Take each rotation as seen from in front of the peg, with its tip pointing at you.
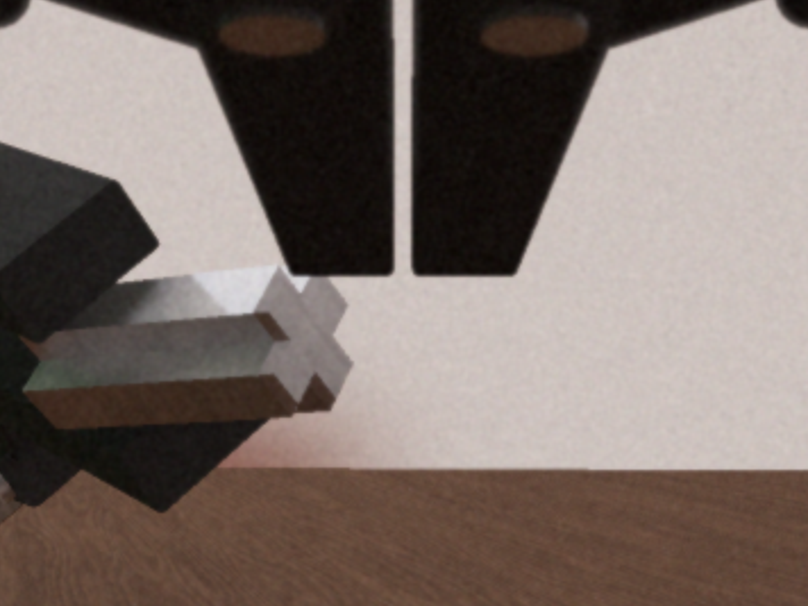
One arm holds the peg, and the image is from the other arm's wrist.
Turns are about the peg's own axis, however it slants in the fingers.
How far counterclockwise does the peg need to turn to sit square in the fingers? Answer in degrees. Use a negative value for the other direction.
-8
